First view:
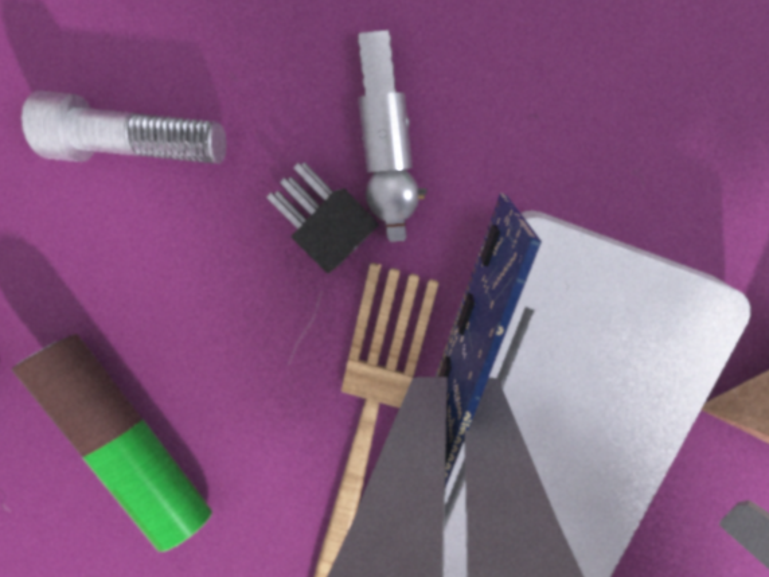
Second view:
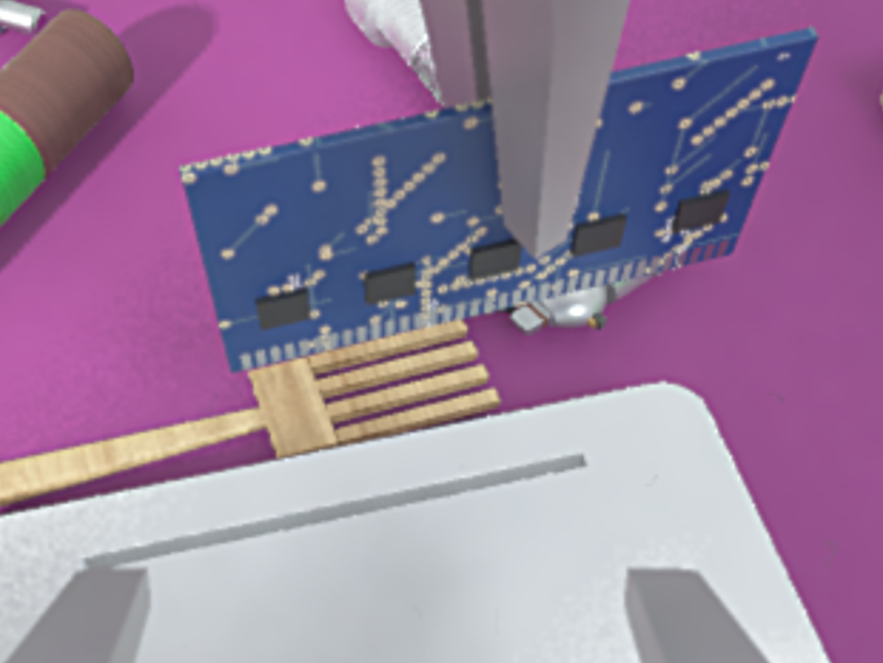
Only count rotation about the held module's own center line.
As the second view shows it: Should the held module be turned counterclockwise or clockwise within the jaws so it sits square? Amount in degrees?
18° counterclockwise
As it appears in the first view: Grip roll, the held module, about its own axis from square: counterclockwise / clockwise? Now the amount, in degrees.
18° clockwise
